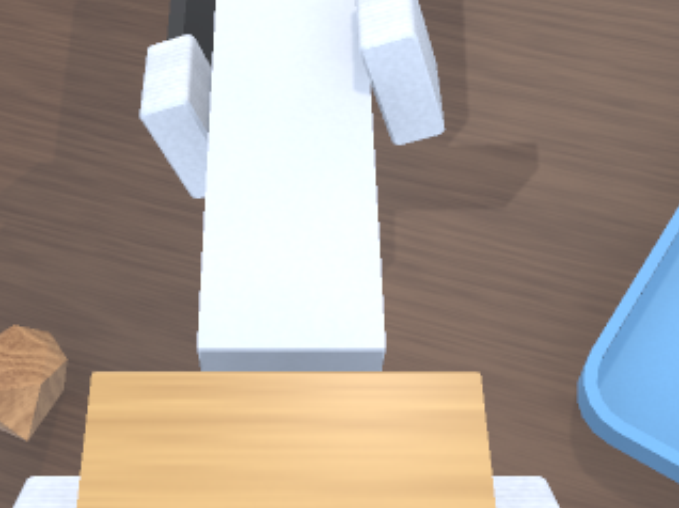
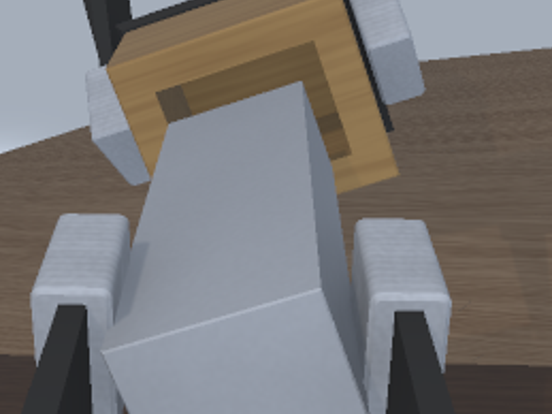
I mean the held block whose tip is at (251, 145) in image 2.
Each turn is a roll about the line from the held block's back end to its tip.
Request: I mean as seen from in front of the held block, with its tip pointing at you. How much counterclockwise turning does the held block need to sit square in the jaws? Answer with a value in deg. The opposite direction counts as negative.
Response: 20.3

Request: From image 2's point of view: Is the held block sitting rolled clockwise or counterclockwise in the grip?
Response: Counterclockwise
